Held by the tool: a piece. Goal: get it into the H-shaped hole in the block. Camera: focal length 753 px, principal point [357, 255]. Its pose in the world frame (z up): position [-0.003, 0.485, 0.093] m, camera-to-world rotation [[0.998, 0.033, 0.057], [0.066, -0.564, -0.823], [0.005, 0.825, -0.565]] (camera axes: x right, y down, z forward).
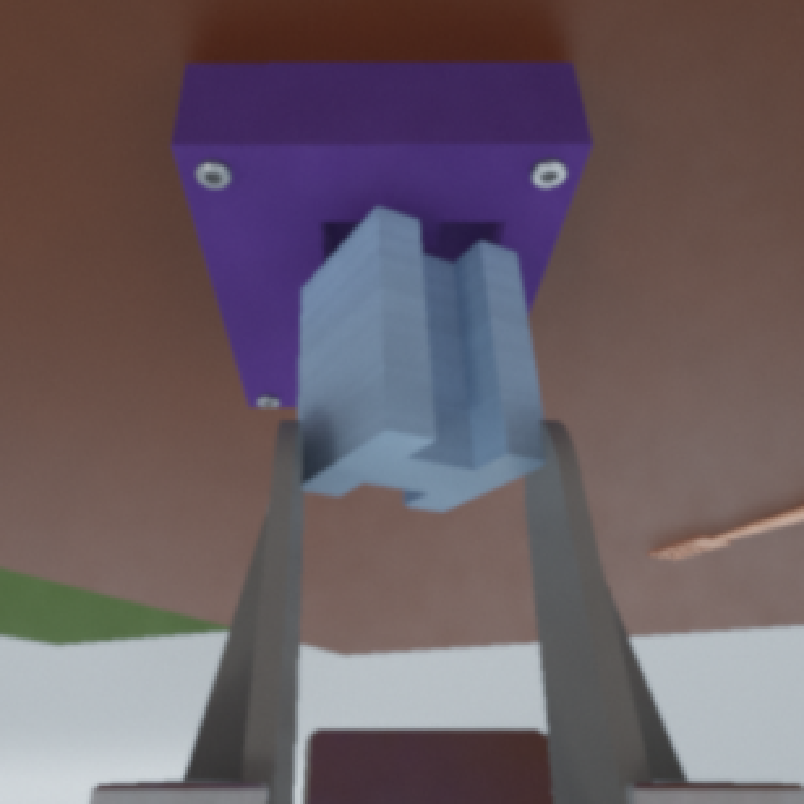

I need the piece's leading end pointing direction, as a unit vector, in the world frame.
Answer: [-0.01, 0.00, -1.00]
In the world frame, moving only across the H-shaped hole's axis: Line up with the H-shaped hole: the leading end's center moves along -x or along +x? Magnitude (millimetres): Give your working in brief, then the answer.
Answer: Move right ≈ 0.5 mm, along [0.99, 0.15, 0.00]
Move to the far side ≈ 6.9 mm, along [0.15, -0.99, 0.00]
x: 0.5 × 0.99 + 6.9 × 0.15 = 1.5 mm
So: 1.5 mm +x
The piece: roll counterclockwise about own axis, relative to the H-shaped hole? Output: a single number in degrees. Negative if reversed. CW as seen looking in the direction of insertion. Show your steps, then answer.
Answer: Across its leading end, its midline runs from [336, 251] to [469, 290]
Matched to the H-shaped hole, that would run from [327, 272] to [483, 270]
So it's rolled about 29° clockwise
So: -29
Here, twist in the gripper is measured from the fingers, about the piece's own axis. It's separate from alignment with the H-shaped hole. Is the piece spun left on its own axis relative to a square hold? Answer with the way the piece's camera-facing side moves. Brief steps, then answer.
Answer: Across its leading end, its midline runs from [336, 251] to [469, 290]
Square in the fingers, that would run from [327, 272] to [483, 270]
So it's rolled about 29° right
So: No
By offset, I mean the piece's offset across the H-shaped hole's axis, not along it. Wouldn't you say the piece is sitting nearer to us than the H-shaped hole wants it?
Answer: Yes
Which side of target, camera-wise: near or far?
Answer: Near.
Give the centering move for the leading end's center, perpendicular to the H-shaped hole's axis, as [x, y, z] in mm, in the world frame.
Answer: [1.5, -6.7, 0.0]
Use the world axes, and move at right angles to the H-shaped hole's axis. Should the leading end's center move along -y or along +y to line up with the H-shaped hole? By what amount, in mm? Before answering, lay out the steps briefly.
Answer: Move right ≈ 0.5 mm, along [0.99, 0.15, 0.00]
Move to the far side ≈ 6.9 mm, along [0.15, -0.99, 0.00]
y: 0.5 × 0.15 + 6.9 × -0.99 = -6.8 mm
So: 6.8 mm -y
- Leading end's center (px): [405, 271]
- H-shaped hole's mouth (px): [408, 272]
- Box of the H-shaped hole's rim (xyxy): [327, 224, 498, 312]
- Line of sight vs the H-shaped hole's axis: 57 degrees
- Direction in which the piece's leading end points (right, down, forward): [-0.01, -0.82, 0.57]
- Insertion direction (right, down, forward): [-0.01, -0.83, 0.57]
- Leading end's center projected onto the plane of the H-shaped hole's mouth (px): [404, 251]
